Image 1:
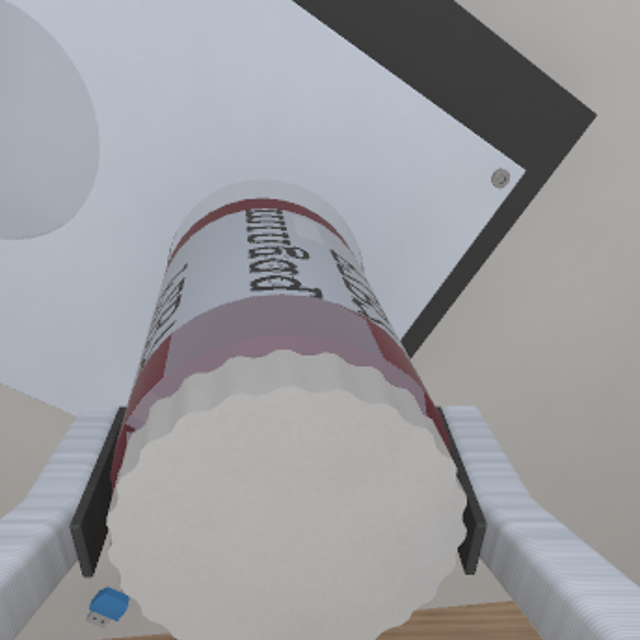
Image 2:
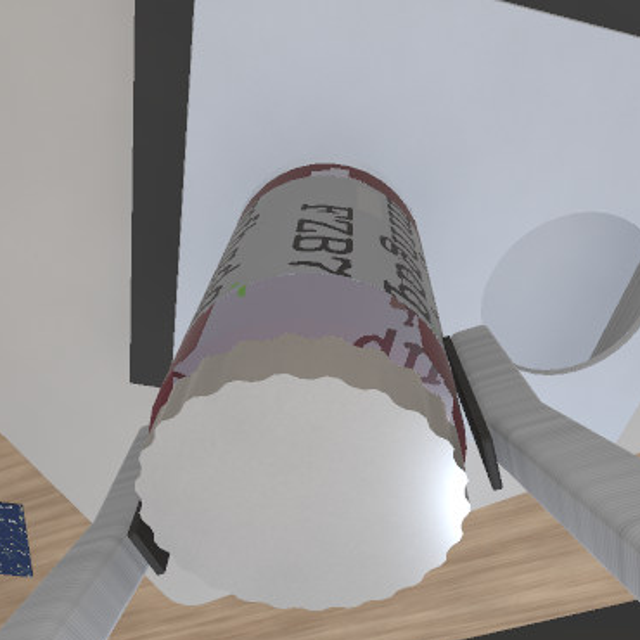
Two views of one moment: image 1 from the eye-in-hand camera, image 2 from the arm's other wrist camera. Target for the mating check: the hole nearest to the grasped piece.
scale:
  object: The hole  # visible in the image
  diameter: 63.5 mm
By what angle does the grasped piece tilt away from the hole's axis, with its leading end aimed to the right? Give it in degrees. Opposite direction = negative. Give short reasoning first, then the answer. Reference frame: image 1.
Leading end at [263, 300]
50 mm back along its center line: [271, 372]
If it were straight, that would be at [257, 377]
The difference has a component of 13.4 px to the right
At about 4.09 px/mm, that's 13.4 / 4.09 = 3.3 mm
Its rear end leans asin(3.3 / 50) = 4° that way, so its leading end points to the left
So: -4
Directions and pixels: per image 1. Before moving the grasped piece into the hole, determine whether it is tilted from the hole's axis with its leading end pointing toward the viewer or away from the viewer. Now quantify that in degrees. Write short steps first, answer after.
Leading end at [263, 300]
50 mm back along its center line: [271, 372]
If it were straight, that would be at [257, 377]
The difference has a component of 5.5 px toward the viewer
At about 3.62 px/mm, that's 5.5 / 3.62 = 1.5 mm
Its rear end leans asin(1.5 / 50) = 2° that way, so its leading end points away from the viewer
So: 2° away
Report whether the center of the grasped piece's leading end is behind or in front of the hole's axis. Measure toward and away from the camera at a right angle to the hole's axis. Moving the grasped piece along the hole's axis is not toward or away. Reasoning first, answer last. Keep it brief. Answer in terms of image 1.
Image 1: leading end at [263, 300], hole at [265, 283]
Image 2: leading end at [327, 259], hole at [326, 253]
Let g be the gap along the axis, d the offset away from image 1's camera, and s the offset to the right in image 1
s ≈ -0.4 mm
In image 1 it looks 5.1 mm out along the axis: 0.35 g + 0.94 d = 5.1
In image 2 it looks 2.0 mm out along the axis: 0.33 g - 0.93 d + 0.18 s = 2.0
Solving: g = 10.5 mm, d = 1.5 mm
So: behind
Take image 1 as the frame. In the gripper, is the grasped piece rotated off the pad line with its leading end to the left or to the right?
left
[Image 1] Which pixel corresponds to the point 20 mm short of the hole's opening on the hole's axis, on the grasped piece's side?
[264, 307]
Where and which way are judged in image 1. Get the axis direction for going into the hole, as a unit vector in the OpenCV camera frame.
[-0.02, -0.57, 0.82]
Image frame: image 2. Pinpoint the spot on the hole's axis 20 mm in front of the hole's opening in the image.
[327, 275]
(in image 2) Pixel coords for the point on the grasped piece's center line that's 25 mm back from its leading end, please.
[323, 293]
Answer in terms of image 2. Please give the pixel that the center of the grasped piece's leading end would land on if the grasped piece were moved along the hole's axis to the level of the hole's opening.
[326, 249]
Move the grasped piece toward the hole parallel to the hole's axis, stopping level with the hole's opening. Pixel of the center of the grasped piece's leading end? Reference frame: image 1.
[264, 287]
